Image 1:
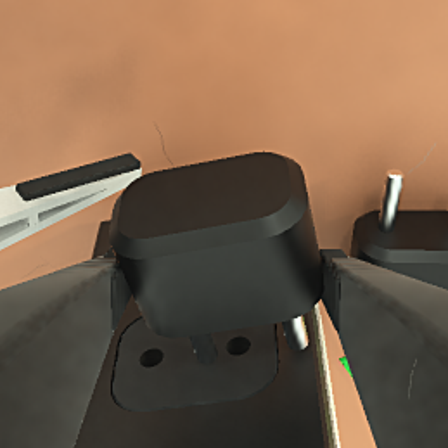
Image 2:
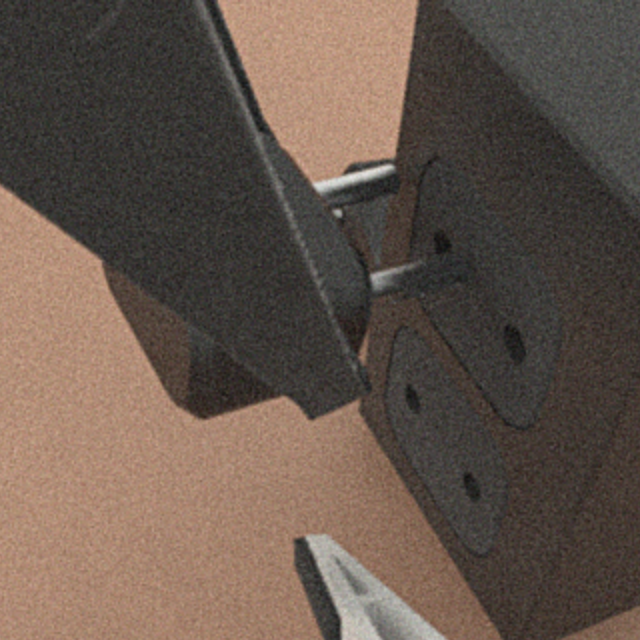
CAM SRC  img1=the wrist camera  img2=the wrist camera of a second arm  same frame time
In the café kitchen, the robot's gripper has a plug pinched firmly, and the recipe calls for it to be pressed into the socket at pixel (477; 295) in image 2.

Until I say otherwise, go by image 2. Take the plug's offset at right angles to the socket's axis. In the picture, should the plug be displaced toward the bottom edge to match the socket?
Yes

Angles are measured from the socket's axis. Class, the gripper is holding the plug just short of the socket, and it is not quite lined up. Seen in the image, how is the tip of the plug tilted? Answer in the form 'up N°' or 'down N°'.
down 2°

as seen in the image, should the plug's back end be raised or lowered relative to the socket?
it should be lowered.

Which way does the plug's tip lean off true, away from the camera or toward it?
Away

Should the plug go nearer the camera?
Yes
